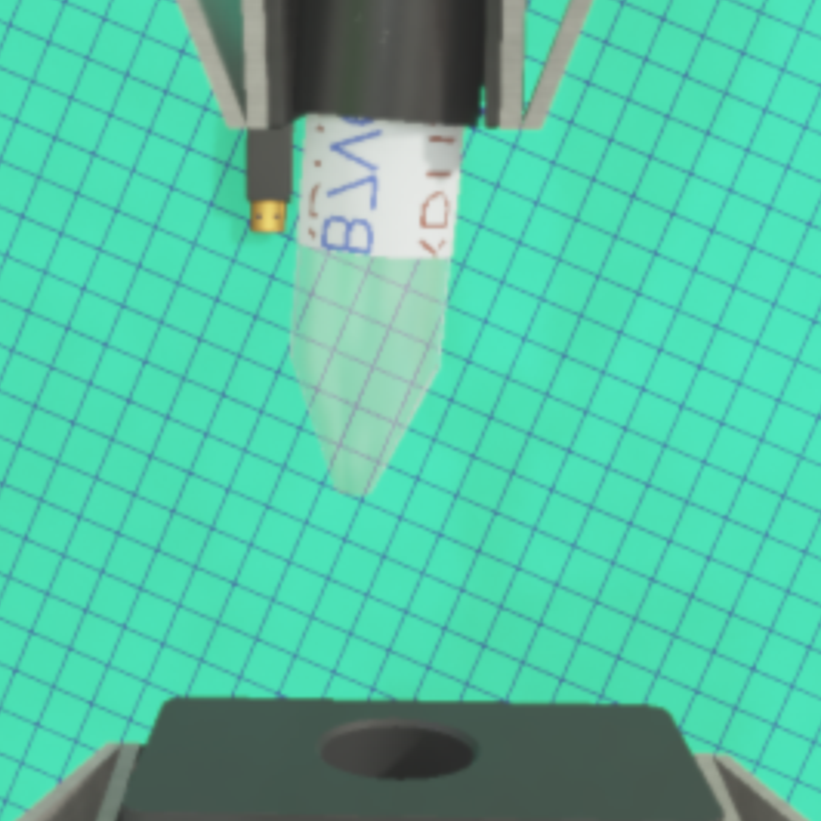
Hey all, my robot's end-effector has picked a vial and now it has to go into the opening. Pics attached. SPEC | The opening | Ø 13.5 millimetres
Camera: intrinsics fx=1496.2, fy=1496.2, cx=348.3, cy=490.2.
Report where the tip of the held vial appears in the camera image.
[352, 490]

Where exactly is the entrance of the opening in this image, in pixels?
[397, 747]

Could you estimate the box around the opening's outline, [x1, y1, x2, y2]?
[321, 720, 474, 777]

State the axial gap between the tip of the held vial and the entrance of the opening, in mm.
22.6 mm

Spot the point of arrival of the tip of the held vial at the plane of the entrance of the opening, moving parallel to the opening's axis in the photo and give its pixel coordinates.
[349, 736]

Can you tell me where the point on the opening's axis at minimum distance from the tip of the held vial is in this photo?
[402, 496]

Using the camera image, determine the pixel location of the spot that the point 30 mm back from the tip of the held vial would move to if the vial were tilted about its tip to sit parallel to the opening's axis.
[357, 134]

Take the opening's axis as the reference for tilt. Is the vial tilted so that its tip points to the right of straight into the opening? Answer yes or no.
no

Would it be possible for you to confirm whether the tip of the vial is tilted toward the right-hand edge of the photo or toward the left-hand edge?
It is tilted toward the left-hand edge.

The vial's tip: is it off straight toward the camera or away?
Away, by 3°.

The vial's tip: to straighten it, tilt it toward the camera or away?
Toward, by 3°.

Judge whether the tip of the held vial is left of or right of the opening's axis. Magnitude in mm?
Left, 4.3 mm

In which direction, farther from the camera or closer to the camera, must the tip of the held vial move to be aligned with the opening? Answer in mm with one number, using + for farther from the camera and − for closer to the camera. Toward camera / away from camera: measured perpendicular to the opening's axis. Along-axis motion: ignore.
-2.3
